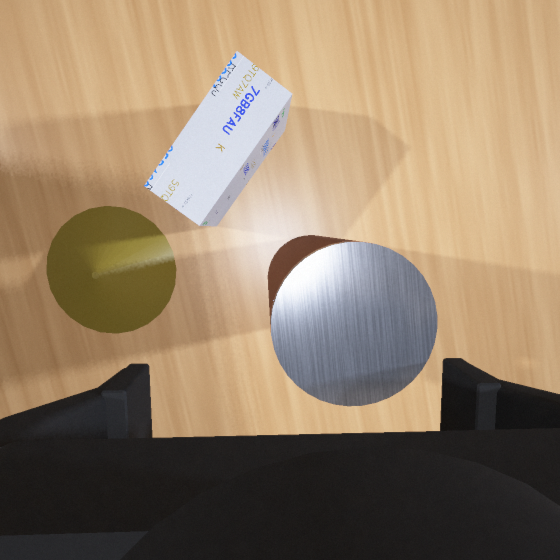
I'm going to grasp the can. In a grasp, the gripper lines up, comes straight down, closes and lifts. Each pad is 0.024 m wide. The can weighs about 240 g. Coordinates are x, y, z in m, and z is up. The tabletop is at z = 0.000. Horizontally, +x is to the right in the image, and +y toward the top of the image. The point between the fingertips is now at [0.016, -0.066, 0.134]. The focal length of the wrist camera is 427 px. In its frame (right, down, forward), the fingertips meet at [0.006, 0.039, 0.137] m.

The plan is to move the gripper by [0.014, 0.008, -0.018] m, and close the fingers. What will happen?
It's held firmly, and lifts cleanly.

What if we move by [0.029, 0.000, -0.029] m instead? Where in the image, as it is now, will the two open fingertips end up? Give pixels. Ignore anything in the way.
[246, 372] and [483, 368]

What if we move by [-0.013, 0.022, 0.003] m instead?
[101, 339] and [406, 334]
